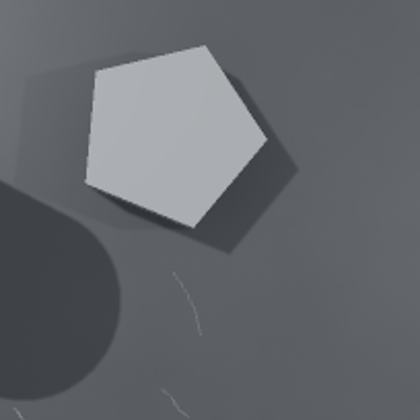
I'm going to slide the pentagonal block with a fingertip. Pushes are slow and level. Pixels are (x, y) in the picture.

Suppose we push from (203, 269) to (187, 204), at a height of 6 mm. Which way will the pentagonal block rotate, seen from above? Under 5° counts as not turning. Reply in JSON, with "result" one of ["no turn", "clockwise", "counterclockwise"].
{"result": "no turn"}
